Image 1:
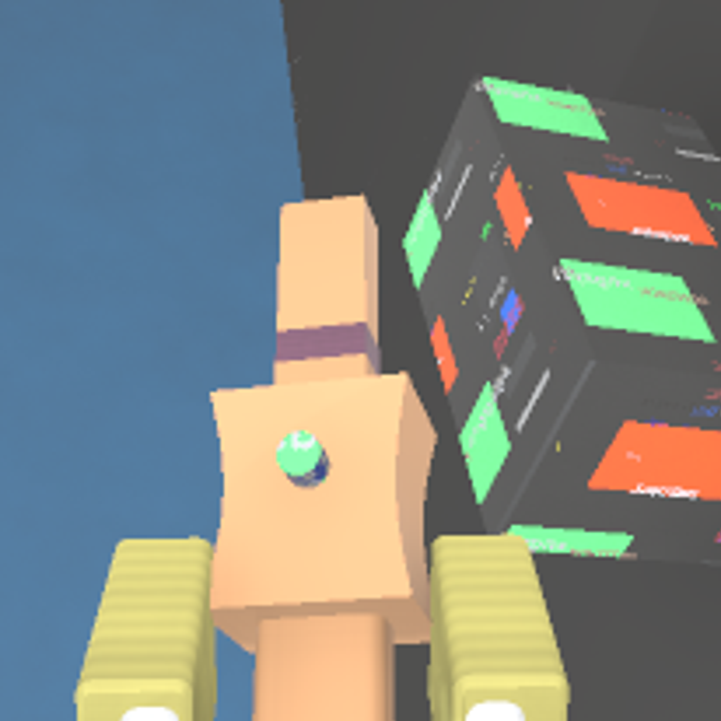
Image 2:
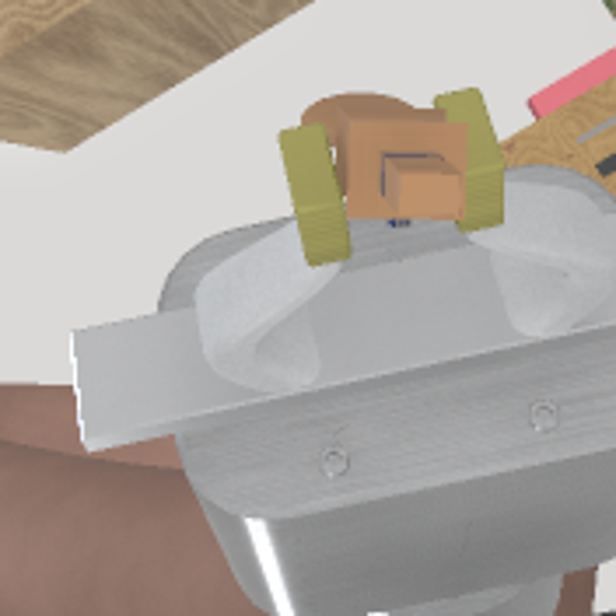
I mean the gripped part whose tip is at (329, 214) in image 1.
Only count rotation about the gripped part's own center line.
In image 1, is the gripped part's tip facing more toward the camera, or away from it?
Away

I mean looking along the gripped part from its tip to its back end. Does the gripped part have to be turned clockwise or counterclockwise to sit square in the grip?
Counterclockwise

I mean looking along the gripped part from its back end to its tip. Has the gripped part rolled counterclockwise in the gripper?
Yes

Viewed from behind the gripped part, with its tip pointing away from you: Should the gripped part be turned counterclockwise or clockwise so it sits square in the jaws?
Clockwise
